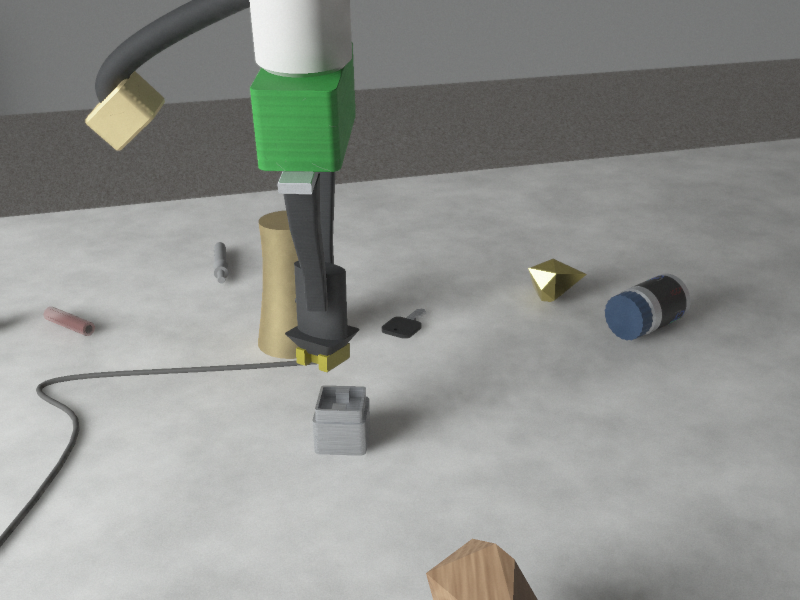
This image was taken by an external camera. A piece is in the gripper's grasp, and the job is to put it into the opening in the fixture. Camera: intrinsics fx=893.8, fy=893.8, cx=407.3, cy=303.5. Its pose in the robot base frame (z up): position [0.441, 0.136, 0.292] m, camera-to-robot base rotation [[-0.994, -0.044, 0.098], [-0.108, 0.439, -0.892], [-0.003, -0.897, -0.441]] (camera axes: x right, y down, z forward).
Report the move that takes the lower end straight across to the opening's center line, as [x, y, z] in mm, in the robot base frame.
[-9.7, -0.6, 0.0]

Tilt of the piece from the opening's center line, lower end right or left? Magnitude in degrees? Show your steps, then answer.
Lower end at (323, 361)
30 mm back along its center line: (321, 316)
If it were straight, that would be at (321, 317)
The difference has a component of 0.4 px right
At about 1.69 px/mm, that's 0.4 / 1.69 = 0.2 mm
Its back end leans asin(0.2 / 30) = 0° that way
So: 0 degrees

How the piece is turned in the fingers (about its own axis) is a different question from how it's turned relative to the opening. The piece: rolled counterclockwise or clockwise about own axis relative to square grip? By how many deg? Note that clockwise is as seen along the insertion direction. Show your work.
Across its lower end, its midline runs from (309, 356) to (338, 365)
Square in the fingers, that would run from (305, 360) to (341, 361)
So it's rolled about 29° clockwise
So: Clockwise, 29 degrees

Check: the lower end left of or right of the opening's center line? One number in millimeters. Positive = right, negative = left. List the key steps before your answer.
Lower end at (323, 361), opening at (340, 398)
Gap along the axis ≈ 26.3 mm
Pushed straight in, it lands at (325, 397)
Its miss has a component of 15.4 px left
Scale that way ≈ 1.61 px/mm
Offset = 15.4 / 1.61 = 9.6 mm
So: -9.6

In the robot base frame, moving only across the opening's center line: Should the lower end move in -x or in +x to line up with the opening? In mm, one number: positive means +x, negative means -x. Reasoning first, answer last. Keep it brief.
Move right ≈ 9.6 mm, along [-0.98, -0.21, 0.00]
Move away from the camera ≈ -1.4 mm, along [0.21, -0.98, 0.00]
x: 9.6 × -0.98 + -1.4 × 0.21 = -9.7 mm
So: -9.7

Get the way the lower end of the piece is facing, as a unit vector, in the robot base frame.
[0.00, 0.05, -1.00]

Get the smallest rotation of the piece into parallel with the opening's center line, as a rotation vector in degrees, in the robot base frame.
[-3, 0, 0]

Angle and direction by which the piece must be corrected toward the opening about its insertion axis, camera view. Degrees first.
29° counterclockwise

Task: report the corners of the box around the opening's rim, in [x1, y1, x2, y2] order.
[318, 386, 363, 409]

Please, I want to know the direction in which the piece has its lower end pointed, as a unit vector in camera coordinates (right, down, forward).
[0.00, 0.92, 0.39]

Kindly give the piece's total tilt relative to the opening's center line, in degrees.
3 degrees
